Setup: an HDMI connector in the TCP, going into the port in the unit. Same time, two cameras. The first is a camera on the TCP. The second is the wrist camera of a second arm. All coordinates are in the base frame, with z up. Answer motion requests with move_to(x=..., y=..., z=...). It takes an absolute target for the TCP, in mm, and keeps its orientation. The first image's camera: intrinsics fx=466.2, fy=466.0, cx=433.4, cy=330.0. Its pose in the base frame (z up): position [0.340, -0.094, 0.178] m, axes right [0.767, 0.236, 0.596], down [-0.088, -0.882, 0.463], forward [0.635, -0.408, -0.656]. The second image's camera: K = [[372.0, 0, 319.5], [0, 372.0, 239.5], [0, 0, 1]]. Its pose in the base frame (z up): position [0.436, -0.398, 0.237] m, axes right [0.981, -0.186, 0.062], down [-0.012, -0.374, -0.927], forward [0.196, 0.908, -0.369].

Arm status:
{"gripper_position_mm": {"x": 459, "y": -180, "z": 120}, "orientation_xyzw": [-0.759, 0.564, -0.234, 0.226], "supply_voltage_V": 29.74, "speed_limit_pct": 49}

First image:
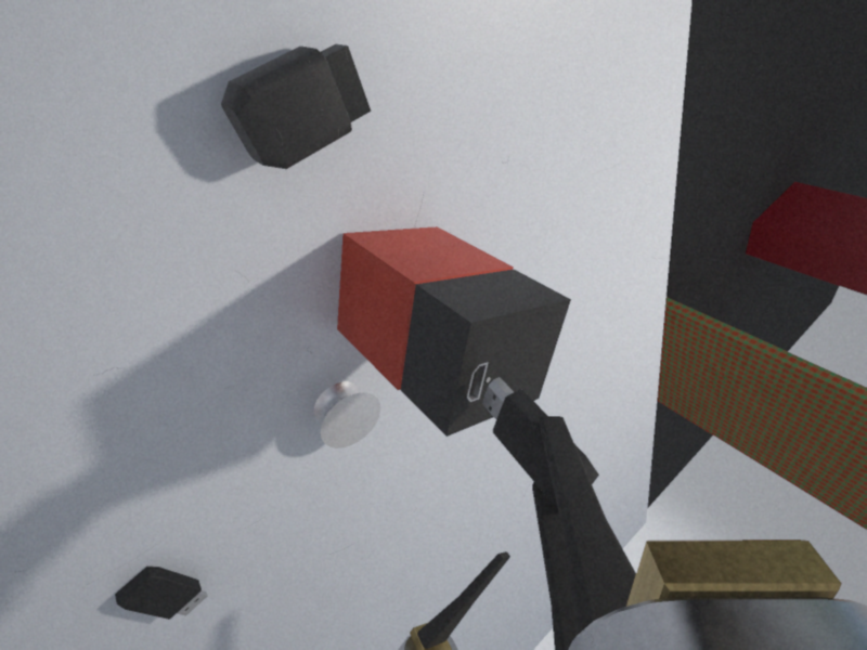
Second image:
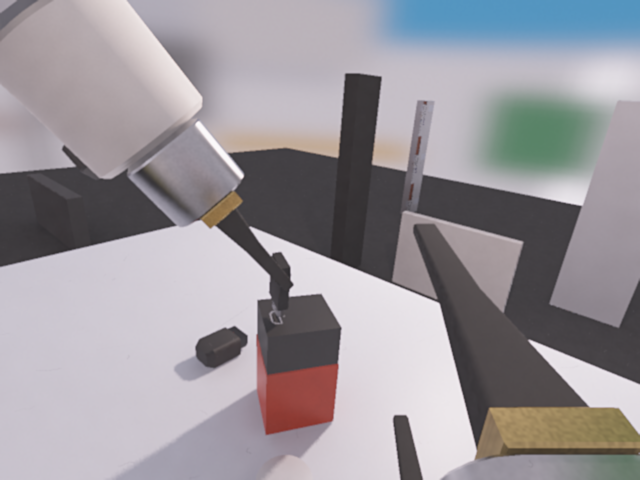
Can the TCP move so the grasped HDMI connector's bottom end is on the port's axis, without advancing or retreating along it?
move_to(x=458, y=-180, z=120)

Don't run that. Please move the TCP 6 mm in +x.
move_to(x=465, y=-180, z=120)
